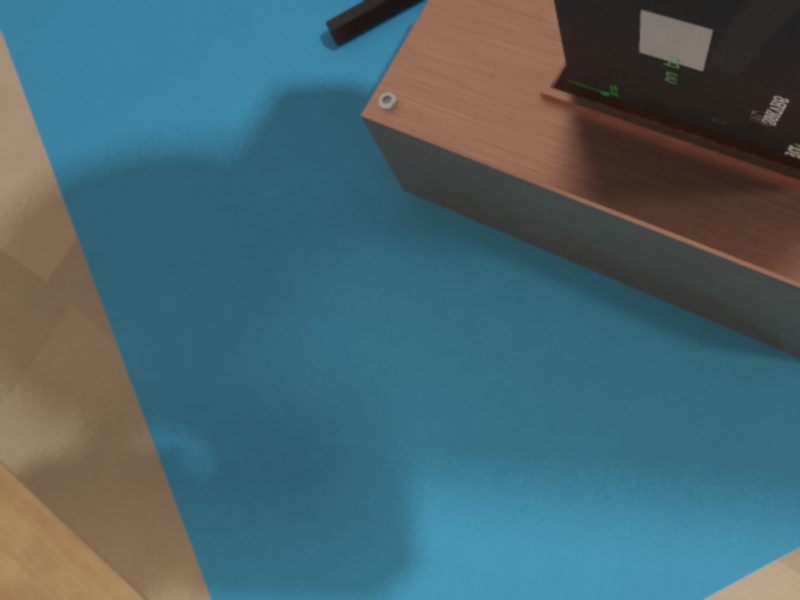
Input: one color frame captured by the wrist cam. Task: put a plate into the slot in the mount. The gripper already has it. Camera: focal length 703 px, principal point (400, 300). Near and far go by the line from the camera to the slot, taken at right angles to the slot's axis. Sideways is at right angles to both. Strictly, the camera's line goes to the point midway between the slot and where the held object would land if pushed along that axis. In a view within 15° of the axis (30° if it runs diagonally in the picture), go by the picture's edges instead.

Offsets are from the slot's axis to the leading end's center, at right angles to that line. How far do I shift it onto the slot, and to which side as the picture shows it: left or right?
2.6 mm to the left
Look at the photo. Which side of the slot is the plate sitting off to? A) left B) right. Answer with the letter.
B
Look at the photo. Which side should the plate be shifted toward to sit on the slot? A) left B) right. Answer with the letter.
A
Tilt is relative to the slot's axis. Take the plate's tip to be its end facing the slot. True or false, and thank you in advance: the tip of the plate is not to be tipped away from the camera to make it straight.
True
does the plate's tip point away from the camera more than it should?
yes
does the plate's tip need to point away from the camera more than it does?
no
